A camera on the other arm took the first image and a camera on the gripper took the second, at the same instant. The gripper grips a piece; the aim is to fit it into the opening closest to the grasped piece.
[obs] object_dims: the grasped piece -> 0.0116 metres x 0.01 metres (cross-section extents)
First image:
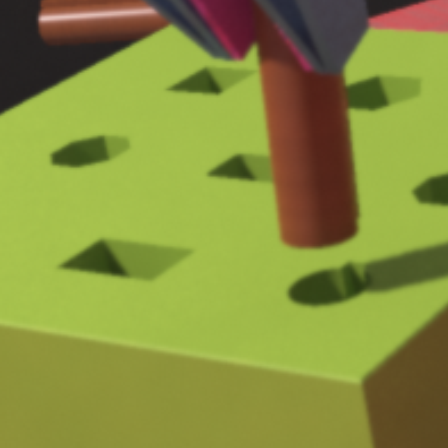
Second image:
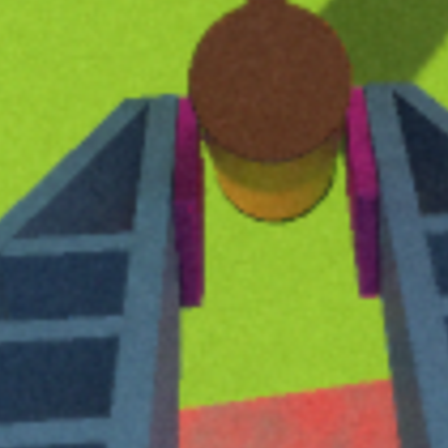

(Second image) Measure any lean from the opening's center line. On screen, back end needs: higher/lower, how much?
Lower, 4°

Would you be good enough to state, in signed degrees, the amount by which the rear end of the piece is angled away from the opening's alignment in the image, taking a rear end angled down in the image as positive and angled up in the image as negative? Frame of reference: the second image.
-4°

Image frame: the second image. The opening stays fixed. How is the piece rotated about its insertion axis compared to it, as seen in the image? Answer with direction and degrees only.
clockwise 5 degrees

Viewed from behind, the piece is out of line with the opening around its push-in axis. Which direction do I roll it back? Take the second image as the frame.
Counterclockwise
